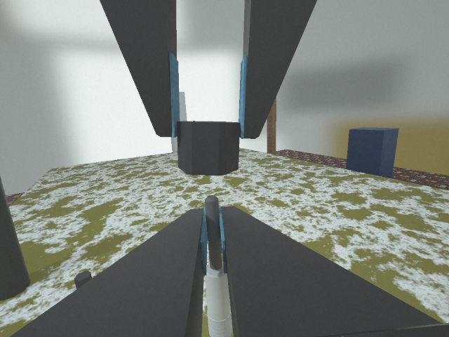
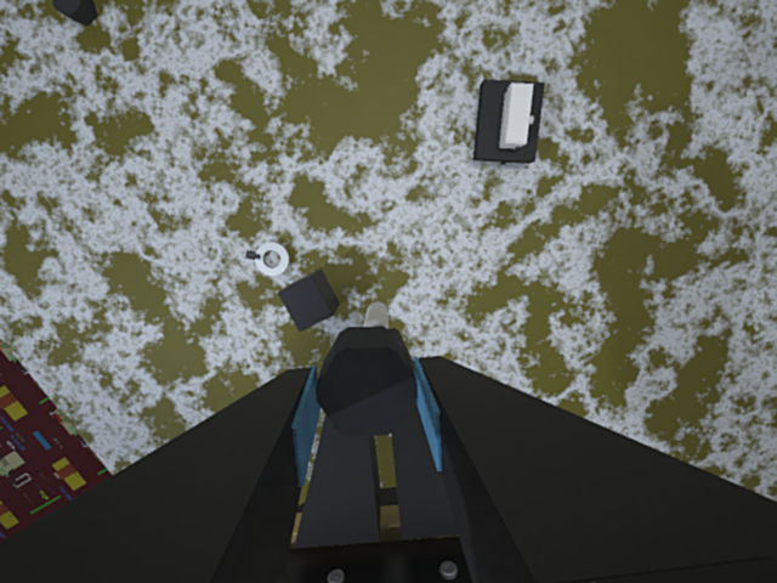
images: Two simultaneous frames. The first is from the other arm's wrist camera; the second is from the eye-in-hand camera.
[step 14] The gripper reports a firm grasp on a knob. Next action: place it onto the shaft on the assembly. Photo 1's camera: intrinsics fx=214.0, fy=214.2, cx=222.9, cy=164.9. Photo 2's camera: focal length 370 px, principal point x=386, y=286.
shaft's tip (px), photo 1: x=211, y=196
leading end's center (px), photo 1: x=208, y=168
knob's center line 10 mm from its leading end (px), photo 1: x=208, y=141
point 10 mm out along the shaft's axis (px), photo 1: x=209, y=170
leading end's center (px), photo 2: x=366, y=363
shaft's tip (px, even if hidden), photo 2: x=371, y=362
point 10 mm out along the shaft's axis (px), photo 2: x=369, y=376
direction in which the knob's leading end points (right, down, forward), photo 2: [-0.07, -0.17, 0.98]
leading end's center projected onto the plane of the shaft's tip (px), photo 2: x=368, y=351
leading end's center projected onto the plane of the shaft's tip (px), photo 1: x=210, y=193
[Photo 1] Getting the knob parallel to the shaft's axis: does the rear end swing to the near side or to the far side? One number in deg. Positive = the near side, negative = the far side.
-0.4
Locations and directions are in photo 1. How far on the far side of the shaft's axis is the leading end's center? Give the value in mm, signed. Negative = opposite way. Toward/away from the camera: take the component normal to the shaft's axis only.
3.7
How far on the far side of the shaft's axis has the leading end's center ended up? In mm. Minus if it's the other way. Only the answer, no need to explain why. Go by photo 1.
3.7
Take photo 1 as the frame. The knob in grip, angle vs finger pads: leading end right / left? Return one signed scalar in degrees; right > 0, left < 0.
0.0
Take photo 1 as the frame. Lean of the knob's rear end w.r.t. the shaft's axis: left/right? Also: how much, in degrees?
4.3° right
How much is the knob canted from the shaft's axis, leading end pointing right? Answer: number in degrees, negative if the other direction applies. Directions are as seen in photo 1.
-4.3
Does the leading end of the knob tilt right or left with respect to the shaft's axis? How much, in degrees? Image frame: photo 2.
4.2° left
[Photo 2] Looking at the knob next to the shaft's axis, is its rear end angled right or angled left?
right
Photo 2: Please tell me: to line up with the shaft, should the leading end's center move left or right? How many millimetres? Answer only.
1.3 mm right
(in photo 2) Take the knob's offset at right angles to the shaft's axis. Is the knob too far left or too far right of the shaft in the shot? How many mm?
Left, 1.3 mm
